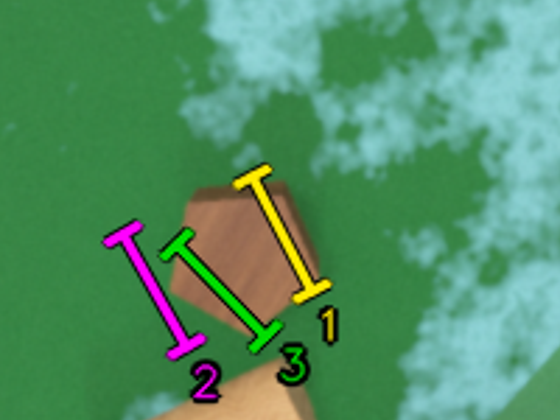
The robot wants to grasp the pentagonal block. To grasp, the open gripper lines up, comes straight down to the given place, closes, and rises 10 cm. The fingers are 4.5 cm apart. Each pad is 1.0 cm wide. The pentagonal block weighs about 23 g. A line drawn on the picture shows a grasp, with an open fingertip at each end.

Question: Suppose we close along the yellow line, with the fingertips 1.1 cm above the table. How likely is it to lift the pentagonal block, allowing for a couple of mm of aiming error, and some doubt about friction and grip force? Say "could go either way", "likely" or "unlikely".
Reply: likely
